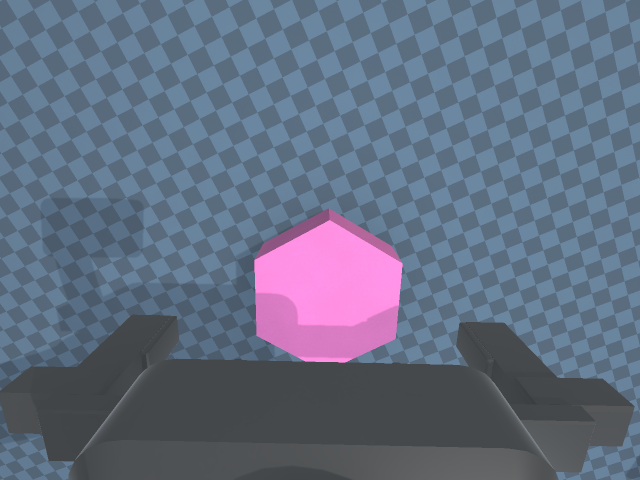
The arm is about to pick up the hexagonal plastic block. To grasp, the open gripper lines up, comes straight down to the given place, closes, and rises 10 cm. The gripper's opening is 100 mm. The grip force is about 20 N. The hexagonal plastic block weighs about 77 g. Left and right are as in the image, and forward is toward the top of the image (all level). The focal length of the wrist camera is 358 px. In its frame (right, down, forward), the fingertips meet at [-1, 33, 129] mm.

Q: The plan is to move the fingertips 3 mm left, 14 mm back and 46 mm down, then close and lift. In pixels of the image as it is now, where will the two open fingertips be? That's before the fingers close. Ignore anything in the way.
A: [212, 304] and [415, 308]

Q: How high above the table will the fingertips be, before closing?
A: 8 mm

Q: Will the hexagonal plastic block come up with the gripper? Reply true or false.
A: true
